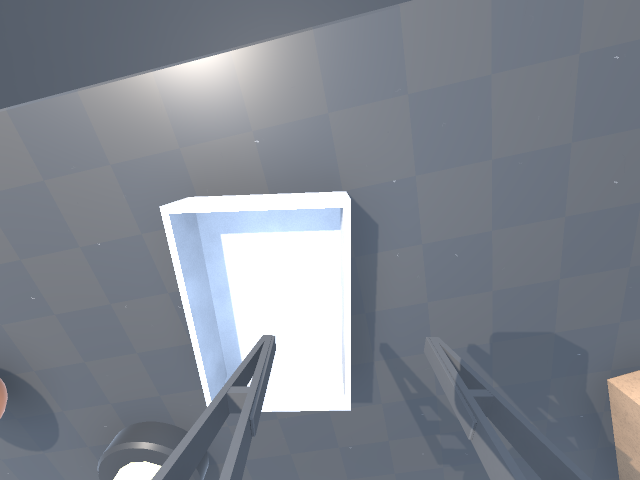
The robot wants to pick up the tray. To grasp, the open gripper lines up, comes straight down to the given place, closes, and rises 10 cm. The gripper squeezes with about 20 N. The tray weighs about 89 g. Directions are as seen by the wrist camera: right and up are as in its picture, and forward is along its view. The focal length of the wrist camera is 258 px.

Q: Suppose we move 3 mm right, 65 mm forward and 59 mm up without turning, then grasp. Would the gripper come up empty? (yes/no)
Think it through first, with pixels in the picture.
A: Open fingertips: (300, 201) and (386, 202)
Their height above the table: 10 mm
Way in: a finger hits the tray at (295, 209).
Answer: yes
